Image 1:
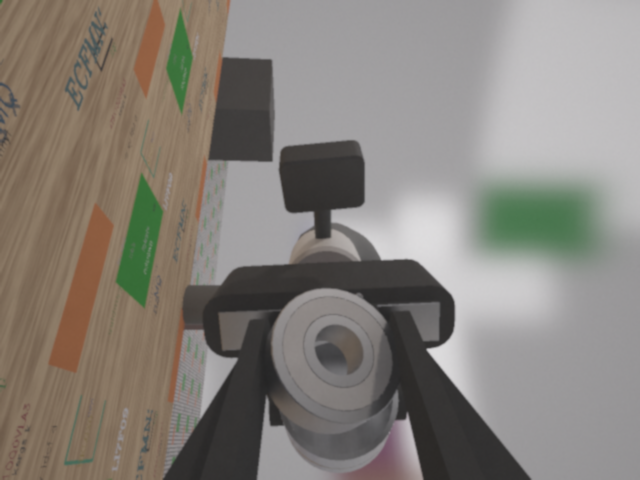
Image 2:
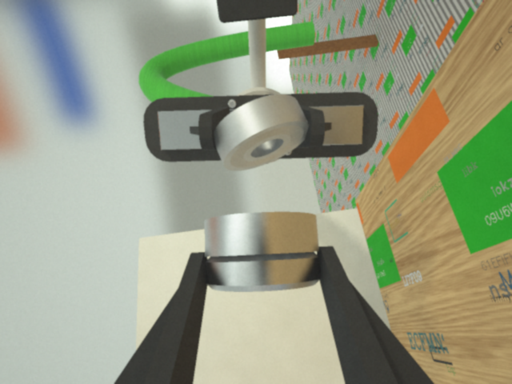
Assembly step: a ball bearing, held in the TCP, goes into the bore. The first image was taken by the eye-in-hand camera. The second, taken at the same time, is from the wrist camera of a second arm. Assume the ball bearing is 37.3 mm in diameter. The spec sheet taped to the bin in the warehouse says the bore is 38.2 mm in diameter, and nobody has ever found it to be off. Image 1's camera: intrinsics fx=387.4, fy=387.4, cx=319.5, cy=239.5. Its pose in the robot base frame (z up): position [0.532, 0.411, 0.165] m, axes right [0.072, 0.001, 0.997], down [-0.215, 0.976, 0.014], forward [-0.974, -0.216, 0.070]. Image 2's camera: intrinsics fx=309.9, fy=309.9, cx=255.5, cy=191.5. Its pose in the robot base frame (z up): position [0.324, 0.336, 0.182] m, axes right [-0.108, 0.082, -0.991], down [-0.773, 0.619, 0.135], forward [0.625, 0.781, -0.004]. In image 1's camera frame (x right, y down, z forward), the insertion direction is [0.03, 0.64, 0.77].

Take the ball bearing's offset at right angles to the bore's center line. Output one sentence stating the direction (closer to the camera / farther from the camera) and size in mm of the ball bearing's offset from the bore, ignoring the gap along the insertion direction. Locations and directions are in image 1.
The ball bearing is 1.1 mm closer to the camera.
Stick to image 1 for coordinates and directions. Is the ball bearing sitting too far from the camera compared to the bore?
No
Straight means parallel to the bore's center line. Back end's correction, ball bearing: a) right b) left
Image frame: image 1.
b
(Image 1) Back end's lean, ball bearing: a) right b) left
a
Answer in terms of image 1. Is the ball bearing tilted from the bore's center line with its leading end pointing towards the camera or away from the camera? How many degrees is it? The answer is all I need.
Away, 2 degrees
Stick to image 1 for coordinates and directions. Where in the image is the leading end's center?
[324, 364]
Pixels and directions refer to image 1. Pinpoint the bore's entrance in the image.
[337, 392]
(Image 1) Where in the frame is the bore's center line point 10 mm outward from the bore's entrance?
[338, 382]
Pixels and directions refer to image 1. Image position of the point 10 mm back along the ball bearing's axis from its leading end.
[336, 351]
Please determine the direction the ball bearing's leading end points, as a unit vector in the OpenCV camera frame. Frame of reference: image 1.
[-0.32, 0.58, 0.75]
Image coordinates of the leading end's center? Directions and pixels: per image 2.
[267, 148]
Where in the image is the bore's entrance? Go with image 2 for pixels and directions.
[260, 219]
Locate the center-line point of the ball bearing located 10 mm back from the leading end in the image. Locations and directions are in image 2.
[257, 127]
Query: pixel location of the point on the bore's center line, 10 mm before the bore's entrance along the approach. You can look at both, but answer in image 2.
[259, 193]
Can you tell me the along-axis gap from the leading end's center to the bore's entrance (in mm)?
28.3 mm
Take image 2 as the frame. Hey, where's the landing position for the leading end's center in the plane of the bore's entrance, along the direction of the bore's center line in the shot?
[271, 219]
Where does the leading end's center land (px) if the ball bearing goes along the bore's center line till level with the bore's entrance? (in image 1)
[326, 396]
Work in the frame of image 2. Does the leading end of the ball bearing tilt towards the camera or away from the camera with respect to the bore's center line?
Towards
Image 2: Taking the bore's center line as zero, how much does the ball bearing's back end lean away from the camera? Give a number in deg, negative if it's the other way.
+2
